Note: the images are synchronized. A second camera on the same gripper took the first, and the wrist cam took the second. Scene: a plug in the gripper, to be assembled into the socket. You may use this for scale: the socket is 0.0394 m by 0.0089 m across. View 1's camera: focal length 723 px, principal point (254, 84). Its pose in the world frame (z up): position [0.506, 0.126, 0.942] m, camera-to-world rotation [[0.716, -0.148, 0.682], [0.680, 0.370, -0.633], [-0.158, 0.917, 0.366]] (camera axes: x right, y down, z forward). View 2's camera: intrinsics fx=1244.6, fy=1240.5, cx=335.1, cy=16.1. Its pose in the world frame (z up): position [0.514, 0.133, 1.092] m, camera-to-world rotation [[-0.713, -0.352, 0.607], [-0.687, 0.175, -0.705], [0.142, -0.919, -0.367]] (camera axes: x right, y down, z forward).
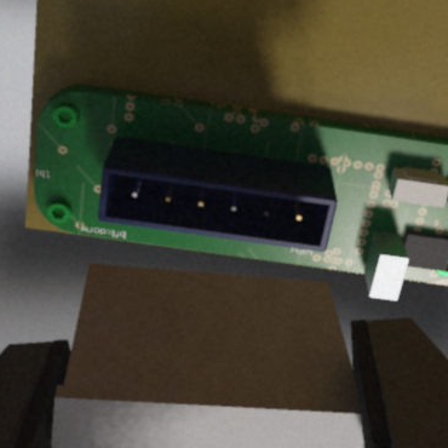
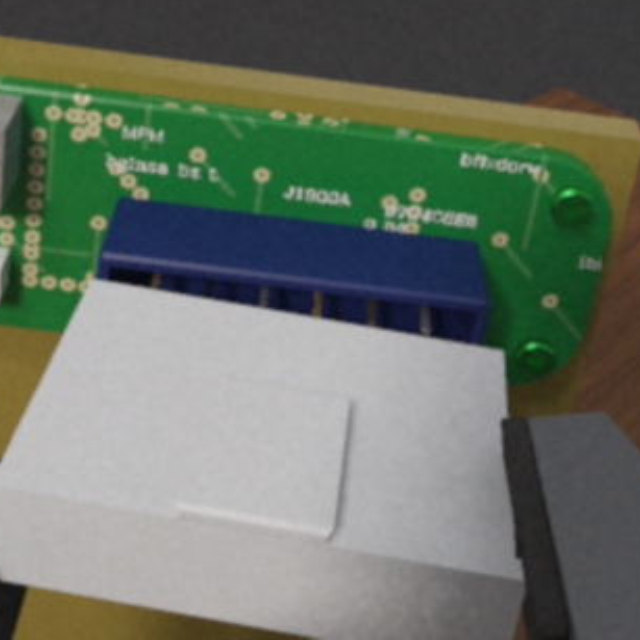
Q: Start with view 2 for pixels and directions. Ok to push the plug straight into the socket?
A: No. Tilt the plug's back end 5 degrees to the right, pivoting on its leading end. Shift the plug 7.0 mm away from the viewer. Then push it straight in.
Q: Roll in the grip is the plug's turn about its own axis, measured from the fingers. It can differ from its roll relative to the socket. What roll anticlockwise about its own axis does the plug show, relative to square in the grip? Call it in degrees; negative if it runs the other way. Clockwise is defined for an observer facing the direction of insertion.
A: -14
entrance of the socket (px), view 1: (216, 210)
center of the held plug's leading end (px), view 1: (208, 292)
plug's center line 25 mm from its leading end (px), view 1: (212, 414)
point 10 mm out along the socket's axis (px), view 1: (213, 243)
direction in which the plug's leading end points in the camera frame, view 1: [-0.08, -0.38, 0.92]
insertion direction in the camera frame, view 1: [0.00, -0.37, 0.93]
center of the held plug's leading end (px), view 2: (290, 350)
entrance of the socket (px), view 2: (289, 323)
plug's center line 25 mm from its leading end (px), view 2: (250, 549)
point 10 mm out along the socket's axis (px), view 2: (285, 383)
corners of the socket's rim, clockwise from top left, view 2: (109, 265), (478, 311), (463, 379), (102, 335)
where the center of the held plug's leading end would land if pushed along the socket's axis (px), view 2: (295, 268)
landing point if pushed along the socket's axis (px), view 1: (212, 244)
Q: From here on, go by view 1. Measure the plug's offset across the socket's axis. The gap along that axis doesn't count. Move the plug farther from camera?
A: No
